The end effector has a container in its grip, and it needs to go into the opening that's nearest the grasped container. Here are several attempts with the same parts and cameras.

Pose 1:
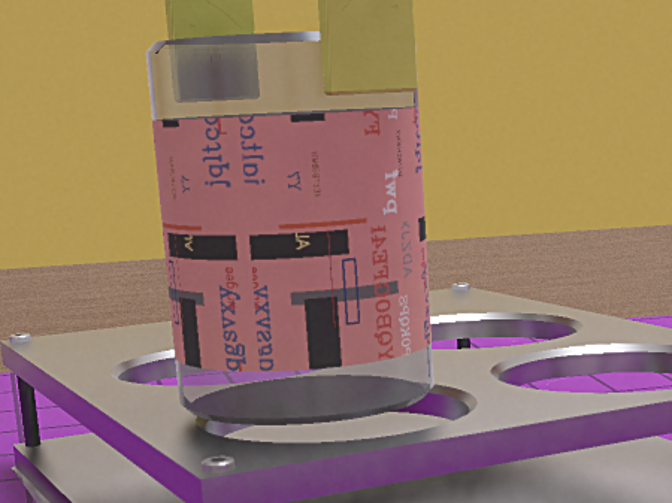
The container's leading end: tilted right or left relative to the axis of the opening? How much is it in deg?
0.0°

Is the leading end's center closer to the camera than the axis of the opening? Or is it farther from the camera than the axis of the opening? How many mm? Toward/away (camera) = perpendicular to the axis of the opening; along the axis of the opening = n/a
Farther, 4.5 mm

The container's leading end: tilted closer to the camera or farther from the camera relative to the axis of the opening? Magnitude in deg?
0.0°
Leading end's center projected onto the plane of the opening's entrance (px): (308, 406)

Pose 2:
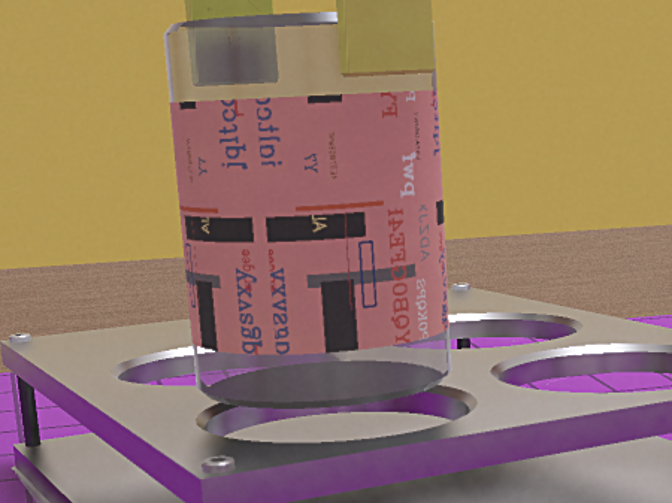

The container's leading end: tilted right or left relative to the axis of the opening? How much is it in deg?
0.0°

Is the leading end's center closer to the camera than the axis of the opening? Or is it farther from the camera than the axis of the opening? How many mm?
Farther, 3.4 mm

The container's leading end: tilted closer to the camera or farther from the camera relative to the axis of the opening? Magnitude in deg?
0.0°
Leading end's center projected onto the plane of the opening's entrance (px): (327, 406)

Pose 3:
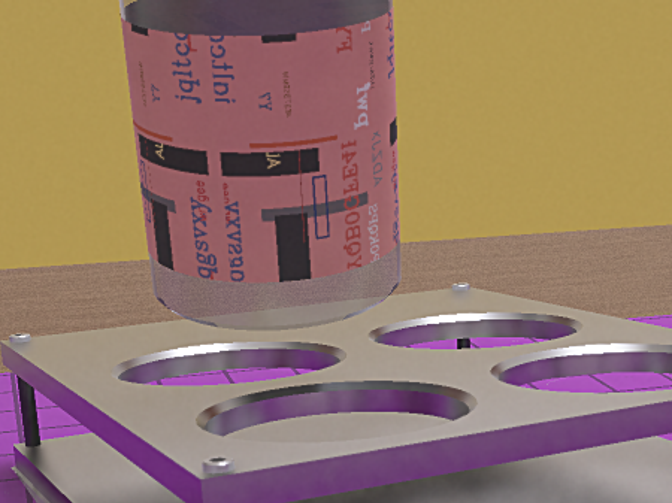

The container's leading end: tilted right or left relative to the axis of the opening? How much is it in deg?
Left, 0.5°

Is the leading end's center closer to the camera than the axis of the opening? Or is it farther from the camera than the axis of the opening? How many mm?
Farther, 20.6 mm

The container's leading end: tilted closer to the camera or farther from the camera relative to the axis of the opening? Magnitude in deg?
Farther, 14.0°
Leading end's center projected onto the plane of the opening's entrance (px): (287, 395)

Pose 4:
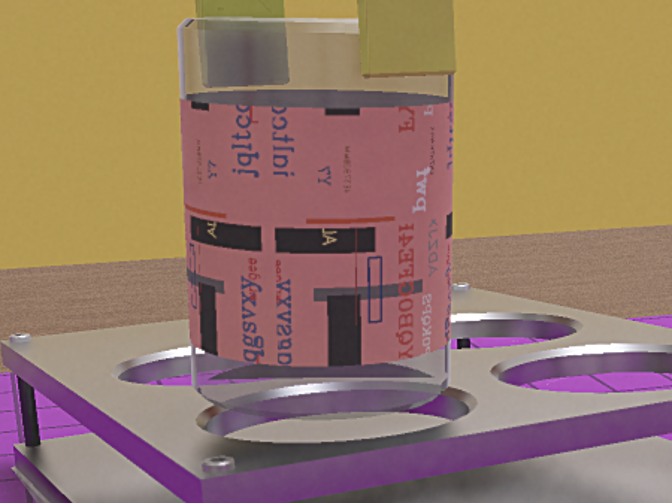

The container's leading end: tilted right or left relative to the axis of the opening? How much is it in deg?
Left, 3.2°

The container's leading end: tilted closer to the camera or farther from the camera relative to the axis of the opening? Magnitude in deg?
Farther, 3.7°
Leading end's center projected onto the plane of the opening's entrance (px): (323, 409)

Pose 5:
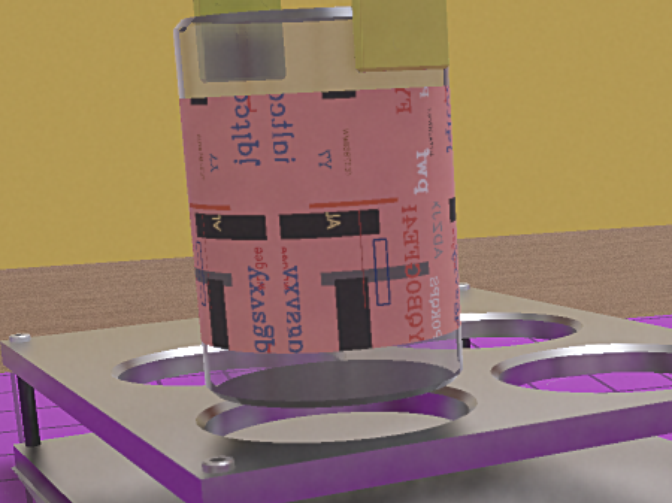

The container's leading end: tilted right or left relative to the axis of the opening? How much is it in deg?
0.0°

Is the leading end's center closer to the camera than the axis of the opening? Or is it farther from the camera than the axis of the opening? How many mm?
0.0 mm

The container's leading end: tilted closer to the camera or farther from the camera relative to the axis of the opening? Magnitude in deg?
0.0°
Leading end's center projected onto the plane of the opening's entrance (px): (337, 408)

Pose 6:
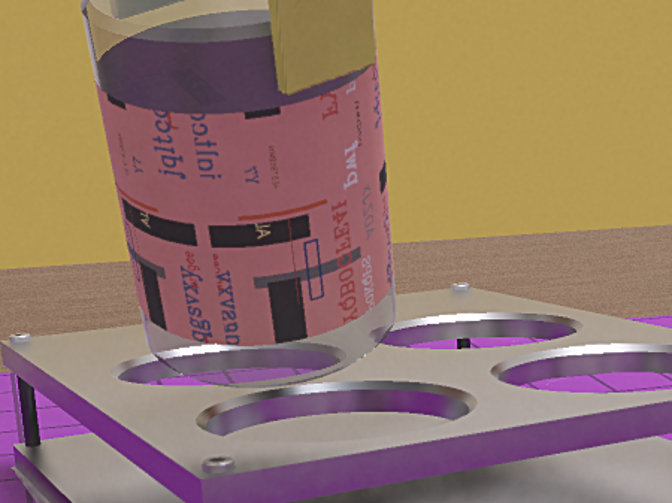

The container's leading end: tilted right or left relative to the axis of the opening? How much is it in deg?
Right, 2.3°

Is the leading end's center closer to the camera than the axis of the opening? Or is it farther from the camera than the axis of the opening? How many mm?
Farther, 13.7 mm

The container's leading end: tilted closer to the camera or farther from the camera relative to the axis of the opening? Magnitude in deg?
Farther, 21.9°
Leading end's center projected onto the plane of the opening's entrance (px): (278, 401)

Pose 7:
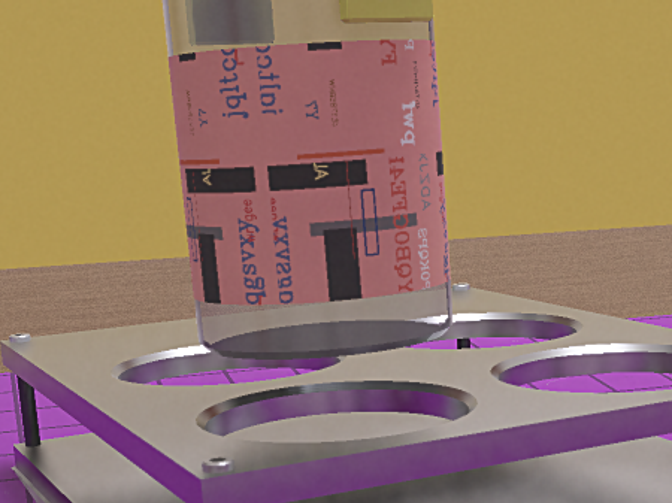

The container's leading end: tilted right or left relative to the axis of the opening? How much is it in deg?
Right, 0.9°

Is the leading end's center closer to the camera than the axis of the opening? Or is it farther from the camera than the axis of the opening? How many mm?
Farther, 6.2 mm

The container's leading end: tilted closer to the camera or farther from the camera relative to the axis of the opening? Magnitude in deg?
Closer, 0.8°
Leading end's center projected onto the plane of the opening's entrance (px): (332, 403)

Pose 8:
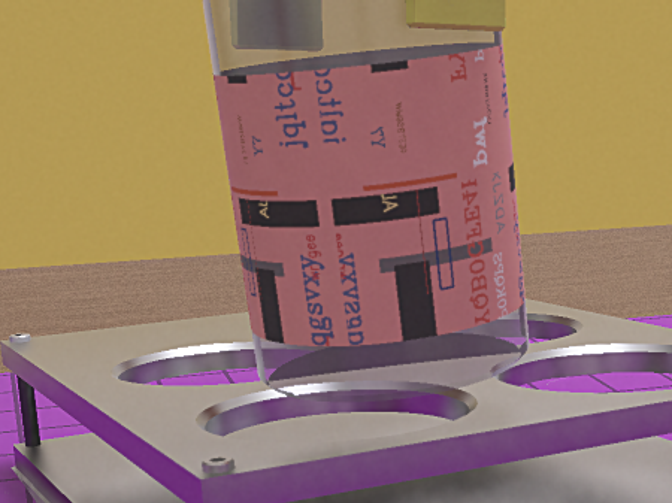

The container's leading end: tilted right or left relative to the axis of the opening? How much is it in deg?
Right, 3.3°

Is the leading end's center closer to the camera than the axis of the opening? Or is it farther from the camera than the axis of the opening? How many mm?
Closer, 18.8 mm

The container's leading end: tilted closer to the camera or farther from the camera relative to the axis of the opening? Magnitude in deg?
Farther, 3.9°
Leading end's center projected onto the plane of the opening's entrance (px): (398, 422)
